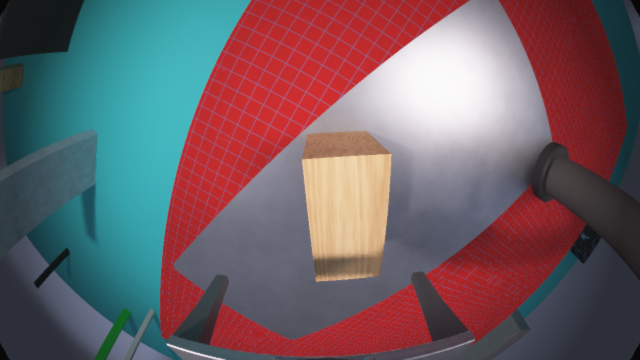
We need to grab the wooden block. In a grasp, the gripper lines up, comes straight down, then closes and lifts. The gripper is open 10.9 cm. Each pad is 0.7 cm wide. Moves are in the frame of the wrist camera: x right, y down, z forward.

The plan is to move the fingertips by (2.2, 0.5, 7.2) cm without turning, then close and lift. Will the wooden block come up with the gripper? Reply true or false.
true

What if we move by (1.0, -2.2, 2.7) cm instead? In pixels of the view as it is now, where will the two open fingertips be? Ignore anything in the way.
(253, 234) and (412, 230)

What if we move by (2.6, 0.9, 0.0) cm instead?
(270, 294) and (445, 282)
